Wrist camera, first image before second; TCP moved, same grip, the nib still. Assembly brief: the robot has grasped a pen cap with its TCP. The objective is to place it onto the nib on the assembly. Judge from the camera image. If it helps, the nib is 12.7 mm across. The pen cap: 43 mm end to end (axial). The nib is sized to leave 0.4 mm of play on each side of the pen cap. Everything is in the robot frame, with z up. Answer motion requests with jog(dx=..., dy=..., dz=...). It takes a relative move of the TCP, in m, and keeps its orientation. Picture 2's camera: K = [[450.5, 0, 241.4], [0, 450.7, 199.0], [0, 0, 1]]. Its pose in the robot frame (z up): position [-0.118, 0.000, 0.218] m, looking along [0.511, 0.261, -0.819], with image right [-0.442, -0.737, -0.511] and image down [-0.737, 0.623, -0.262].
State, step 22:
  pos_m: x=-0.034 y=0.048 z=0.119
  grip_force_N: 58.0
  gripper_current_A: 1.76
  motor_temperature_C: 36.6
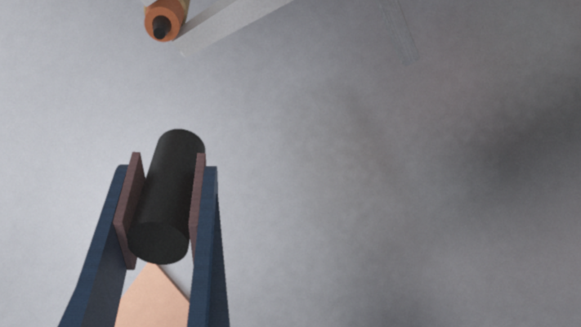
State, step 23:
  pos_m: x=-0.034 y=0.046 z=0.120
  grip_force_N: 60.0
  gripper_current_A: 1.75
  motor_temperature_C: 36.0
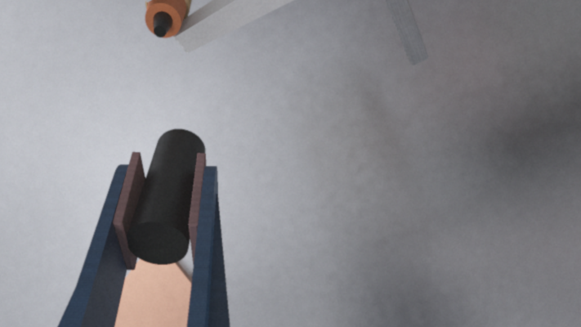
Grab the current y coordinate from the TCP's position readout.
0.046 m
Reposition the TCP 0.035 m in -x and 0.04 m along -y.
jog(dx=-0.035, dy=-0.040, dz=0.000)
